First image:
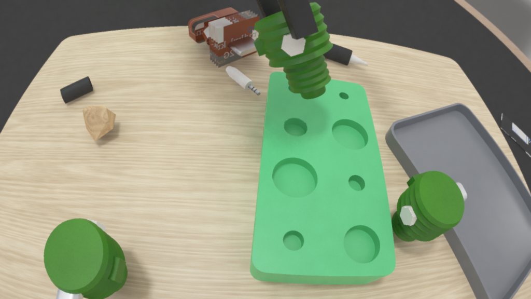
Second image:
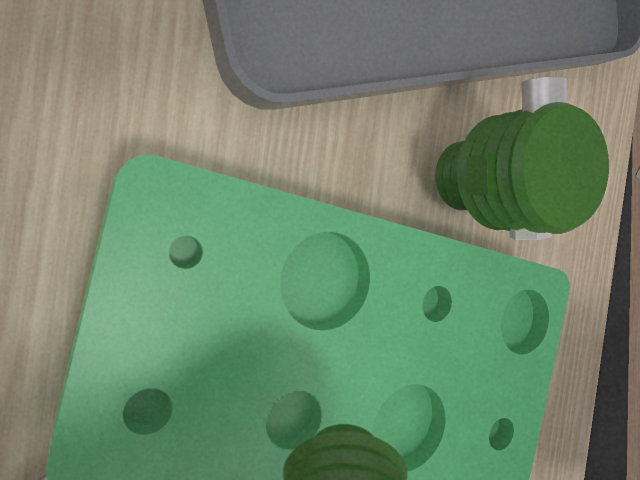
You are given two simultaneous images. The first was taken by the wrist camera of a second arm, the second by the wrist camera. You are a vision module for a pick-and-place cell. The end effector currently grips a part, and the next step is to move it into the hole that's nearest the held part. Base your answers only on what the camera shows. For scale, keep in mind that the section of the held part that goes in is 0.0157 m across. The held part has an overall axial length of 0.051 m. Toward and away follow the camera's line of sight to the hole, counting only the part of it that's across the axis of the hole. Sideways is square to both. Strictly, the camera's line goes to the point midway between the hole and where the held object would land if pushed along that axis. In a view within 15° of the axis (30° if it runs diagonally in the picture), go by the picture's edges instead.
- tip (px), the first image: (313, 93)
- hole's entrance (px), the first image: (295, 126)
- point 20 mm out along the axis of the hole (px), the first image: (301, 105)
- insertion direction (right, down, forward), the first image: [-0.08, 0.57, 0.81]
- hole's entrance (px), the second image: (295, 420)
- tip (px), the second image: (344, 449)
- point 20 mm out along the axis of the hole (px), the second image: (326, 454)
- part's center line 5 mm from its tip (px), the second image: (344, 468)
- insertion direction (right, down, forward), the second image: [-0.42, -0.07, 0.91]
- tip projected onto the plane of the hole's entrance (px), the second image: (293, 399)
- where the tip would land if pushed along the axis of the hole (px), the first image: (304, 125)
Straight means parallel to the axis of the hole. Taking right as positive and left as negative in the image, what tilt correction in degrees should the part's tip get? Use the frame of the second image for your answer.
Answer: -34°
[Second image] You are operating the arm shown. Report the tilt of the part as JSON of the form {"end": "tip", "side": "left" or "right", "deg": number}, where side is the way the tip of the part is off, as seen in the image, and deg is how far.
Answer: {"end": "tip", "side": "right", "deg": 34}
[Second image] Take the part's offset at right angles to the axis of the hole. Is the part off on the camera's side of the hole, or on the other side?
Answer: the camera's side
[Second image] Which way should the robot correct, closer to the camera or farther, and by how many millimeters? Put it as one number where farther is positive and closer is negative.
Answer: +5 mm
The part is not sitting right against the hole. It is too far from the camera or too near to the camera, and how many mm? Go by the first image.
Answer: Too far from the camera, by 3 mm.
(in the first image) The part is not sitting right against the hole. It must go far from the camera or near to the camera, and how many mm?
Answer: Near to the camera, by 3 mm.
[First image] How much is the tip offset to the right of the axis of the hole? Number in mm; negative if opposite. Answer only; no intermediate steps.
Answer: 5
